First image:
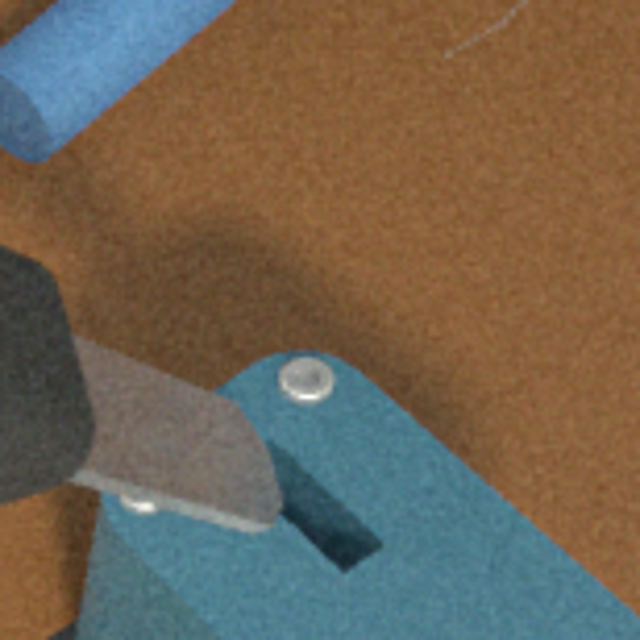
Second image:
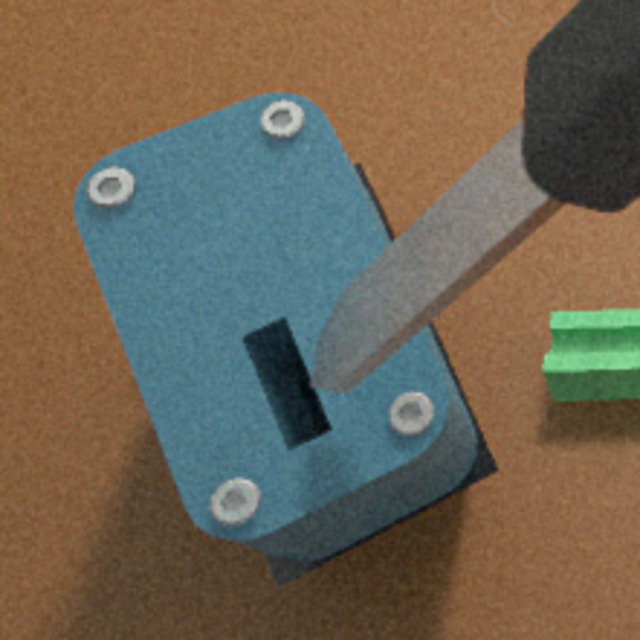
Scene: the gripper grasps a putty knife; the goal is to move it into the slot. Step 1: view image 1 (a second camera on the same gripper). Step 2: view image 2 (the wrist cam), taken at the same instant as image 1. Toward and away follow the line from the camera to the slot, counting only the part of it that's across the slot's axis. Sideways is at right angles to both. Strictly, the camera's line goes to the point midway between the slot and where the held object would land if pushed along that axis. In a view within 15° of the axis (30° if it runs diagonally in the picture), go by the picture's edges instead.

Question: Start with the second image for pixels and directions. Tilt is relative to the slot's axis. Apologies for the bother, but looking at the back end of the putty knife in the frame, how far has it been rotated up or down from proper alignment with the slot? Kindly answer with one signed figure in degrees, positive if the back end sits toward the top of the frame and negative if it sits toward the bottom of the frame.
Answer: +15°

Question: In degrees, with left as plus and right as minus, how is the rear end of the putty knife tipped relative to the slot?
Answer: -30°

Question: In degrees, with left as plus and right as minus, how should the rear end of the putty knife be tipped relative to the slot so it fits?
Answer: +30°

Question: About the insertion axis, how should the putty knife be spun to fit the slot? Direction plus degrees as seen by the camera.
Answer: CCW 28°

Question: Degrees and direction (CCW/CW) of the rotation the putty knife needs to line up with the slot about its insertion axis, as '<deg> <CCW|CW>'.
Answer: 28 CCW

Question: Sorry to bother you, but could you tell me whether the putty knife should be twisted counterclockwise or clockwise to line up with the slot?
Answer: Counterclockwise

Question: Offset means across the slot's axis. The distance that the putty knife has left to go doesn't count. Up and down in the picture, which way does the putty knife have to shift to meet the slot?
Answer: Down

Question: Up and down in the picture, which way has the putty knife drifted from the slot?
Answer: Up

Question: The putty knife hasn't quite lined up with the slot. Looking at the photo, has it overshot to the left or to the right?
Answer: It has overshot to the right.

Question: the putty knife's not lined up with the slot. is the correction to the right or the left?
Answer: to the left
